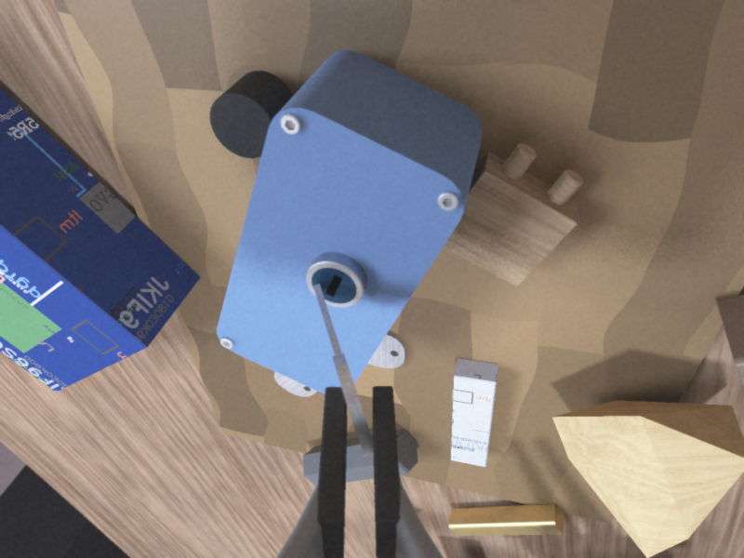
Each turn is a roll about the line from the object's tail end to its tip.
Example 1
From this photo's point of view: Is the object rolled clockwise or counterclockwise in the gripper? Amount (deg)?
11° counterclockwise
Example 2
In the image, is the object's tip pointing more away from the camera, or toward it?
Away
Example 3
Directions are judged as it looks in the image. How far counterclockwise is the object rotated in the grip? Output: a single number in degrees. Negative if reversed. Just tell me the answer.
+11
